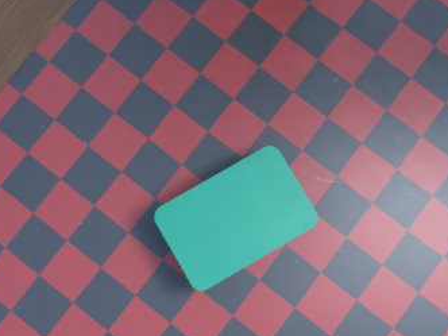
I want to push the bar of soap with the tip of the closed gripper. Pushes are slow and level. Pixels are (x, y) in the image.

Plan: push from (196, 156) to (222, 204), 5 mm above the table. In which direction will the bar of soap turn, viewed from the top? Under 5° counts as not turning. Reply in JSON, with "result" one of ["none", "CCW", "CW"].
{"result": "none"}
